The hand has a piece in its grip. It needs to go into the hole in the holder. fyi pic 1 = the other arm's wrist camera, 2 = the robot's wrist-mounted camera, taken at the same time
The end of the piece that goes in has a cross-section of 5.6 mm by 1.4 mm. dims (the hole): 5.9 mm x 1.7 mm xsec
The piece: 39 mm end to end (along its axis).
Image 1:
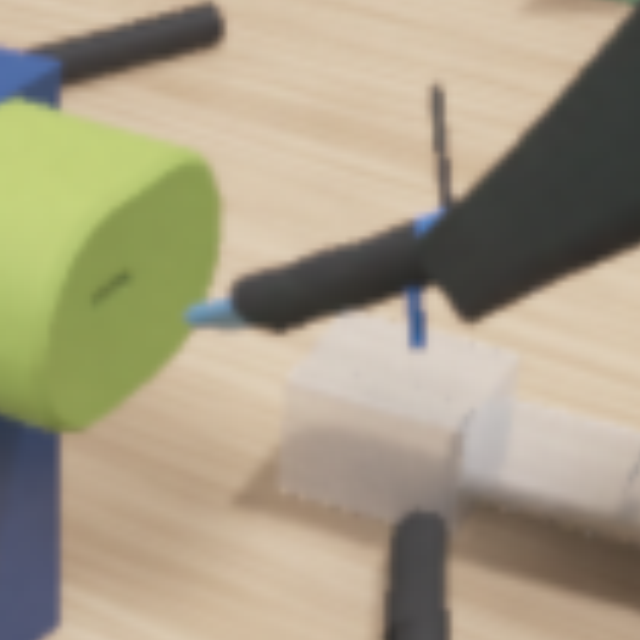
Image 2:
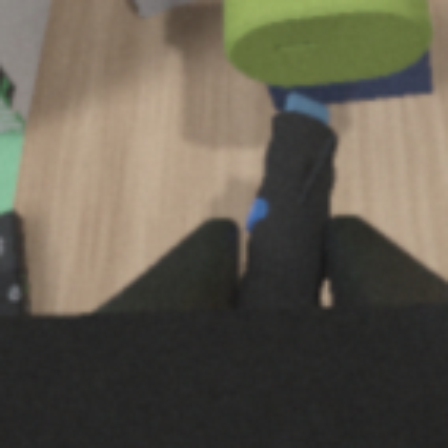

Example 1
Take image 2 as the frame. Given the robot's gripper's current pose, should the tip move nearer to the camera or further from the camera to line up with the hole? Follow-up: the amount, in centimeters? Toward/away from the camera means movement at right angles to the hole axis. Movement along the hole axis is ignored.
nearer, 0.04 cm
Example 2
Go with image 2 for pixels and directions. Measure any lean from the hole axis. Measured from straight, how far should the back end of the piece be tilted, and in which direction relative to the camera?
32°, away from the camera
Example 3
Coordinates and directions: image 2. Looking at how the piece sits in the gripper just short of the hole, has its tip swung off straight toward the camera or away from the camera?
Its tip has swung 32° away from the camera.
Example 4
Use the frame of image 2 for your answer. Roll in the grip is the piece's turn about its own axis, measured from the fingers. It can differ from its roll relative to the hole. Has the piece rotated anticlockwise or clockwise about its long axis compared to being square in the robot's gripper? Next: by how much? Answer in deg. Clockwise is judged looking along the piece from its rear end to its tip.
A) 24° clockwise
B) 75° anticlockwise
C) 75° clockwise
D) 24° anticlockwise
A
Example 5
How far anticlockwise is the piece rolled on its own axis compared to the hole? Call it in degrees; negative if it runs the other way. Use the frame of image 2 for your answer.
-31
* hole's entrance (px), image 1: [111, 290]
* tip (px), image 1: [210, 321]
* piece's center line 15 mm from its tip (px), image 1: [365, 273]
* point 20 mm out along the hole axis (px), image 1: [346, 366]
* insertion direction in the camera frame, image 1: [-0.84, -0.34, 0.42]
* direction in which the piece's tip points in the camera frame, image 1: [-0.68, 0.10, 0.73]
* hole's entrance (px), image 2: [296, 45]
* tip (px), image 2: [309, 104]
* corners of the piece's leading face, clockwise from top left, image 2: [291, 91], [331, 108], [327, 118], [286, 100]
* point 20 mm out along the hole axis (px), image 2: [305, 197]
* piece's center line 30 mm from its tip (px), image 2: [285, 269]
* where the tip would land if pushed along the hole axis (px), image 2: [305, 47]
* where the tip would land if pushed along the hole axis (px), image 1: [118, 291]
